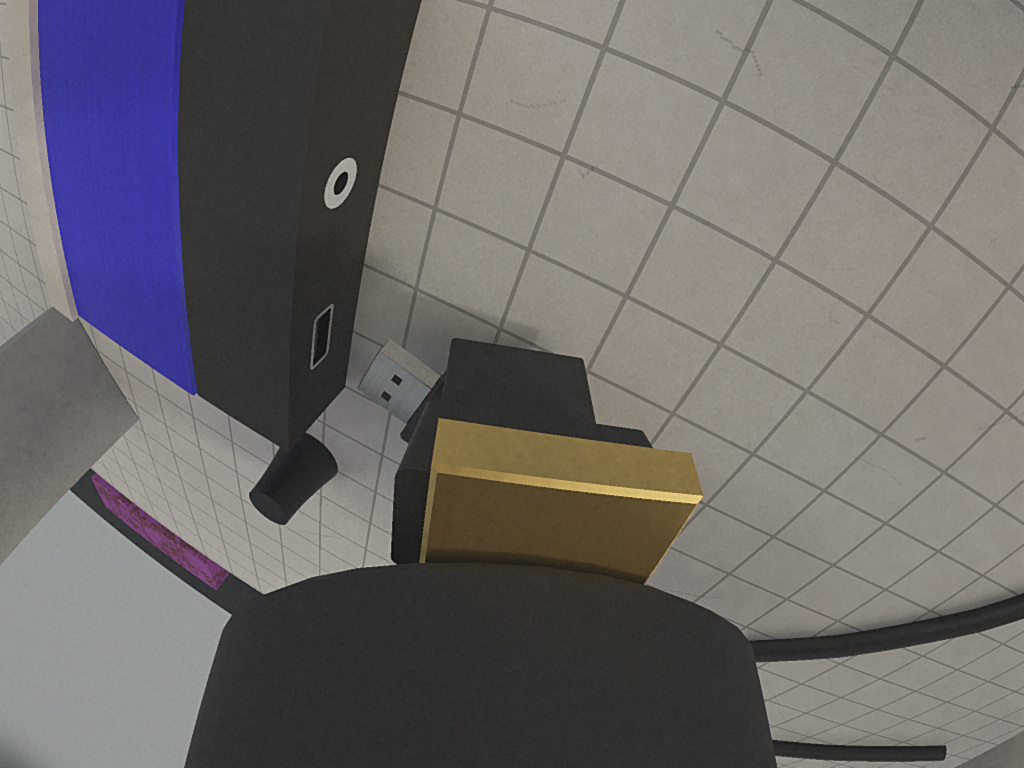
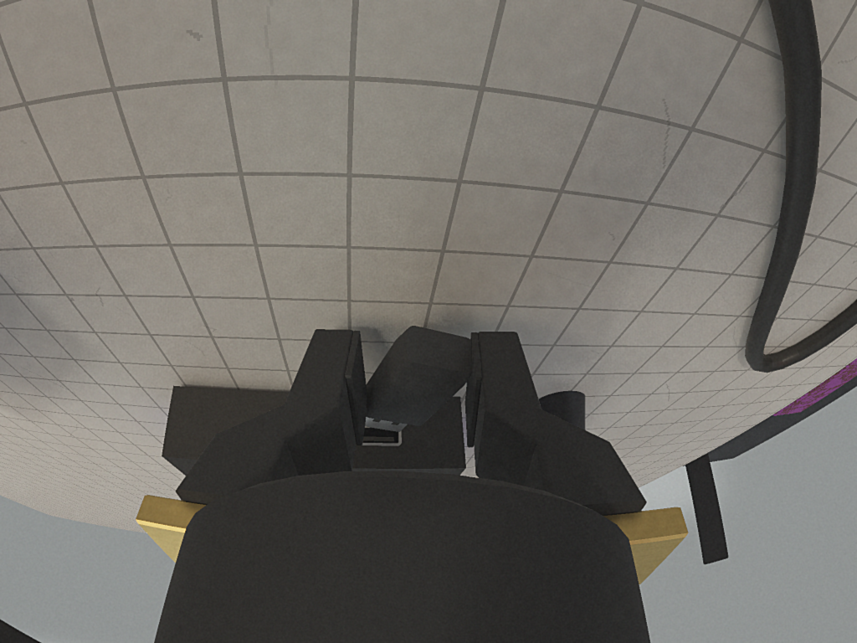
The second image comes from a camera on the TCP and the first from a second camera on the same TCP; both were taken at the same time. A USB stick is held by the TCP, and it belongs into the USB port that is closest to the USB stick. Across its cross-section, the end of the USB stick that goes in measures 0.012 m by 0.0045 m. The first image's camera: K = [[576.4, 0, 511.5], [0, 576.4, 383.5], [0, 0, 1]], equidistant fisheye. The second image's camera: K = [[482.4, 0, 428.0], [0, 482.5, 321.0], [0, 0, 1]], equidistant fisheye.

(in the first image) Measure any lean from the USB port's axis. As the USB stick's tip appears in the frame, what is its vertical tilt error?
Tip tilted up

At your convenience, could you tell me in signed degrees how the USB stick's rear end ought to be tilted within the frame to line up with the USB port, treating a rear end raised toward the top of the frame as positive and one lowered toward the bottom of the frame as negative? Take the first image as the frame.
+8.4°

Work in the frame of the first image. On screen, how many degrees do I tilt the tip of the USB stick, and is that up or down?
8.4°, down

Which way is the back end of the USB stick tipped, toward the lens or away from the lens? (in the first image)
Away from the lens

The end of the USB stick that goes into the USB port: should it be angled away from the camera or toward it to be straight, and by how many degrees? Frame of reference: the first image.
Away from the camera, 11.1°

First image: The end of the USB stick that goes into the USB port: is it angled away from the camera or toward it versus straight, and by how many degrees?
Toward the camera, 11.1°
